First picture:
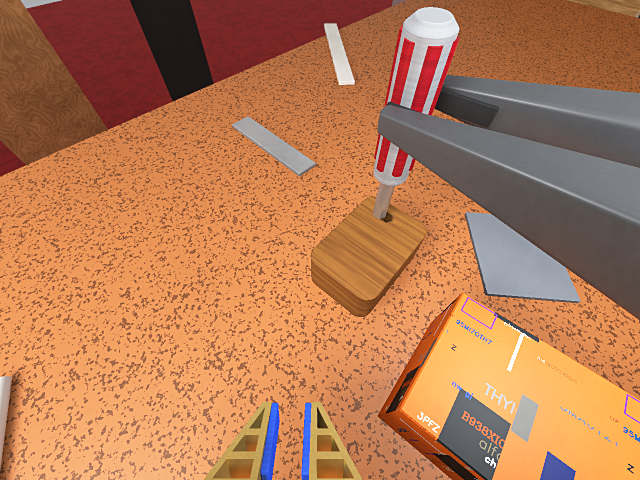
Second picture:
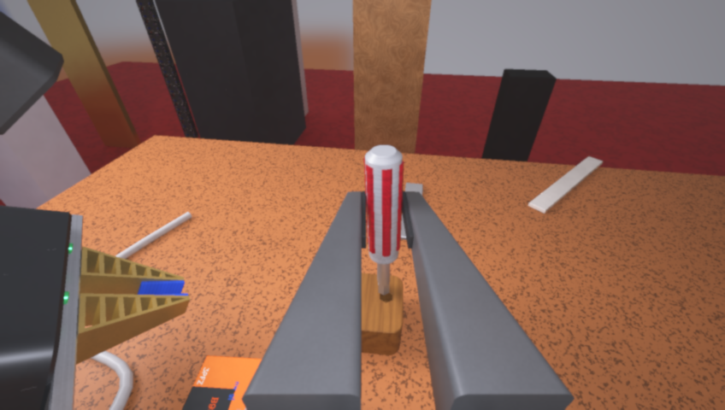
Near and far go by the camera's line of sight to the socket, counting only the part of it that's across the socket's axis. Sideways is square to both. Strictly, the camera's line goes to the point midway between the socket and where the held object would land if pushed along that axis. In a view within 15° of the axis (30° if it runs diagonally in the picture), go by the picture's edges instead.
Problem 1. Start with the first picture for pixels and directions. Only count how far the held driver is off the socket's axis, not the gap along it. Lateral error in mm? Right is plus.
-4.7 mm
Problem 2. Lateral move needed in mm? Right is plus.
4.7 mm
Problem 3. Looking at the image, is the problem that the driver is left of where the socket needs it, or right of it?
It's left of it.
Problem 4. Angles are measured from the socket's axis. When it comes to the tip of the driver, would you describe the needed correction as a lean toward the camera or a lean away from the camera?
Toward
